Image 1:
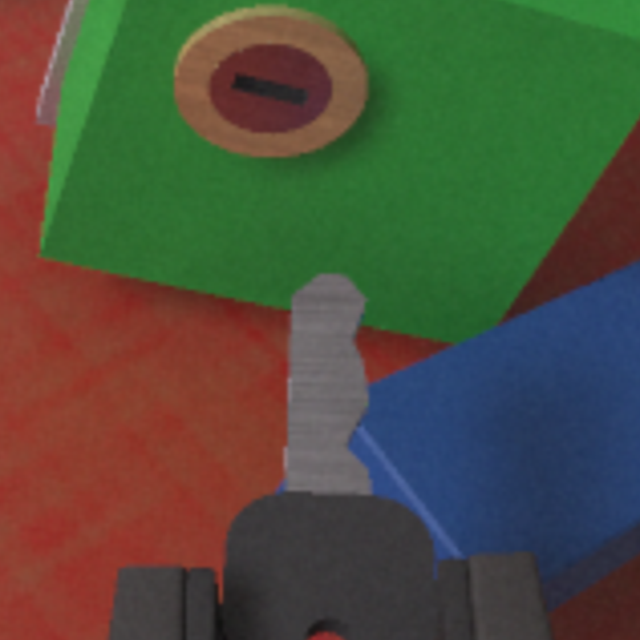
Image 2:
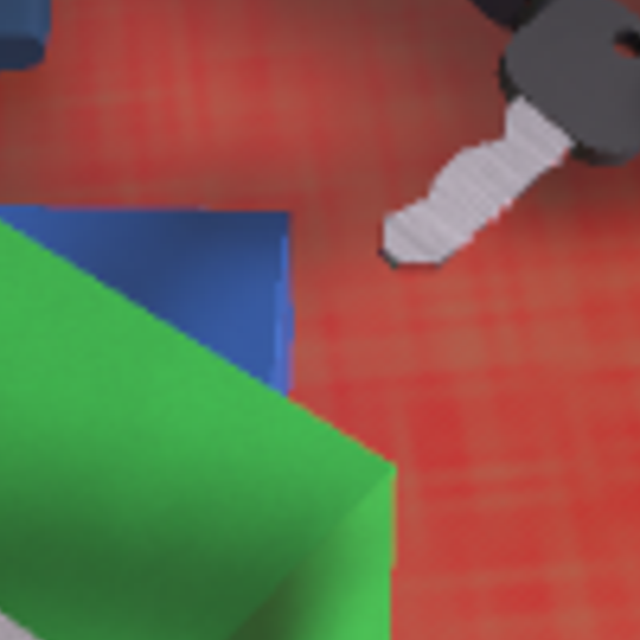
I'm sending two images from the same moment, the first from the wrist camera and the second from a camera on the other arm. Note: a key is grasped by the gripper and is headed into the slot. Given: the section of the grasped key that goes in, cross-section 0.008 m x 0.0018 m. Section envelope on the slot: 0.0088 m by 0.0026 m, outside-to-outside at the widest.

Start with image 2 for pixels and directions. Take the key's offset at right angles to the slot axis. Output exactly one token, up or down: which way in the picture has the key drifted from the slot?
up
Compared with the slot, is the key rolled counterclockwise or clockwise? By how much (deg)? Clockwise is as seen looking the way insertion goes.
16 degrees counterclockwise
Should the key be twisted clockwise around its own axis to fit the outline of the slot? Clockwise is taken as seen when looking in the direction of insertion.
Yes
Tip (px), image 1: [332, 280]
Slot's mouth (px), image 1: [270, 89]
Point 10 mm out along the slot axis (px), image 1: [270, 151]
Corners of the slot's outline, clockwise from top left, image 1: [236, 72], [311, 90], [303, 106], [229, 88]
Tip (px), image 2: [389, 259]
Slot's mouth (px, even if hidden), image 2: [248, 482]
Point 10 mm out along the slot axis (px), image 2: [313, 418]
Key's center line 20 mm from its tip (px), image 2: [509, 153]
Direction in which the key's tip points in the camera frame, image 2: [-0.67, 0.63, -0.40]
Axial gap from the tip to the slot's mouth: 29 mm
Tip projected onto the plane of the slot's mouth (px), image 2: [204, 437]
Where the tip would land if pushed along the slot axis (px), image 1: [324, 84]
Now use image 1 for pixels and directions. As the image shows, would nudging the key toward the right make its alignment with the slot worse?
Yes
